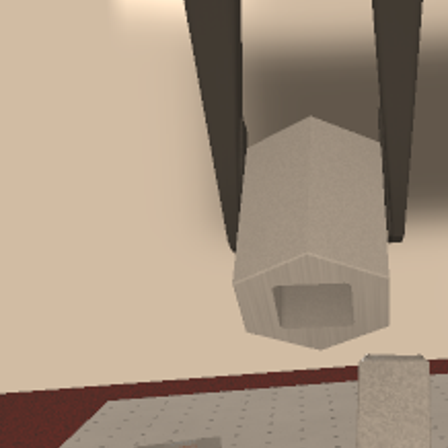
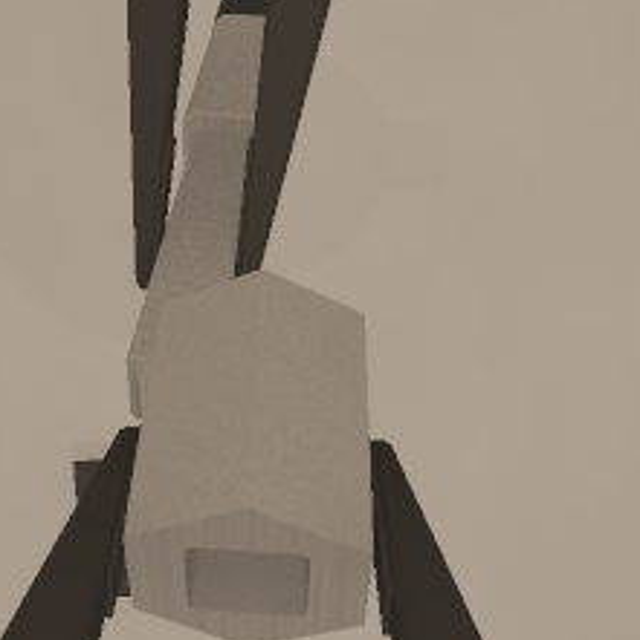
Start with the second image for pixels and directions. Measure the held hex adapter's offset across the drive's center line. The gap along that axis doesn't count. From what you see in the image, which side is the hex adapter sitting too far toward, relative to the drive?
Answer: The right
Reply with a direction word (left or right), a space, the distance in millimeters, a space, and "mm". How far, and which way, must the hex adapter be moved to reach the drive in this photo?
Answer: left 11.1 mm
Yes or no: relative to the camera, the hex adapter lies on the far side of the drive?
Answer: No
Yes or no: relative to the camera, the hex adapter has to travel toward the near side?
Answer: No
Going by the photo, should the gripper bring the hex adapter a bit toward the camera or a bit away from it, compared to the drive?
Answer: A bit away from the camera, 18.3 mm.
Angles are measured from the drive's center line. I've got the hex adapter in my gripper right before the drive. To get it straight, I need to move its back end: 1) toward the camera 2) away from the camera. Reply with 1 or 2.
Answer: 1
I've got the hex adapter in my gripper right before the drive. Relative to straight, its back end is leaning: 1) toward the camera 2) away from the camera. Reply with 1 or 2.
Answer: 2
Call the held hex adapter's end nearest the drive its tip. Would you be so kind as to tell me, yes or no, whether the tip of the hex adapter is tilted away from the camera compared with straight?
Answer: No
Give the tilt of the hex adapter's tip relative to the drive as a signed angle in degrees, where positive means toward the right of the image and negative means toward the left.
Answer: -4.3°
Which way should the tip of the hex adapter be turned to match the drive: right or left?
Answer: Right
